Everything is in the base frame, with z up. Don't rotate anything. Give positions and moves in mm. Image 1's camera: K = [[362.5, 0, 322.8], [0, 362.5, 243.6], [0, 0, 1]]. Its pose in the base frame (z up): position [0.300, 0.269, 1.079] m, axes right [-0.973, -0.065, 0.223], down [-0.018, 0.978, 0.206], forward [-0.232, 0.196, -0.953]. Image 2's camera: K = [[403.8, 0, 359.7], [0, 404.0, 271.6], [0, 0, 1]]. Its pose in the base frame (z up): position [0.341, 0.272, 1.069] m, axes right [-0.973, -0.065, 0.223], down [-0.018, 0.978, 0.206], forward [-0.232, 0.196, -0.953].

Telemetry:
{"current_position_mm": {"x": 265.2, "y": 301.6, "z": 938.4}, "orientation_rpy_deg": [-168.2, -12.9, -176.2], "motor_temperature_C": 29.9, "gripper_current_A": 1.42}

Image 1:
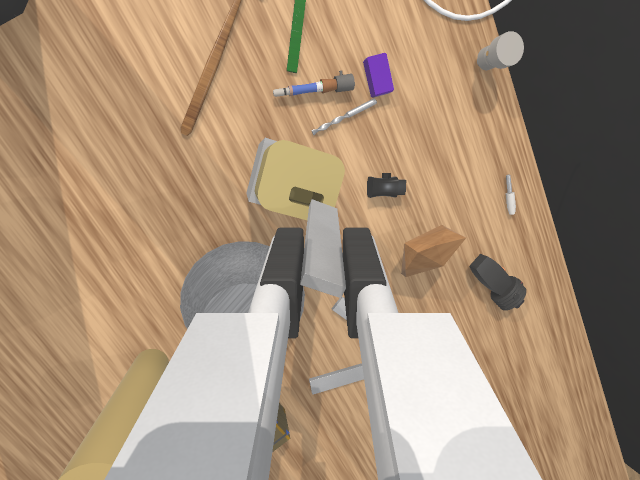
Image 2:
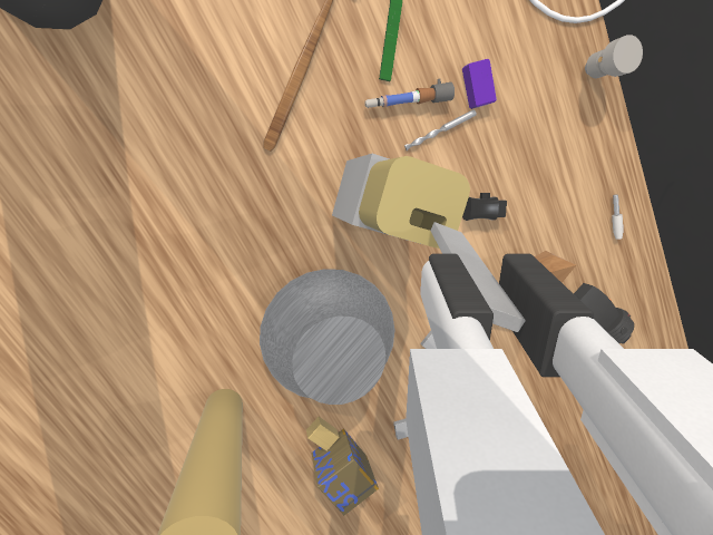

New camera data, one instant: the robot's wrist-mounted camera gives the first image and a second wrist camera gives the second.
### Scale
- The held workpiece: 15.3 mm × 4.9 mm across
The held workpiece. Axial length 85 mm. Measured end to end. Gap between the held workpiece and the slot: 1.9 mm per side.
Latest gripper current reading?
1.42 A
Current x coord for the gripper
265.2 mm
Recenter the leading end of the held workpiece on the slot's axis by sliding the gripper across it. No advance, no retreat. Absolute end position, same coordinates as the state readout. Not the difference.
{"x": 274.5, "y": 296.8, "z": 938.4}
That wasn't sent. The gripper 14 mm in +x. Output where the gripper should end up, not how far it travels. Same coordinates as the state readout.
{"x": 279.2, "y": 301.6, "z": 938.4}
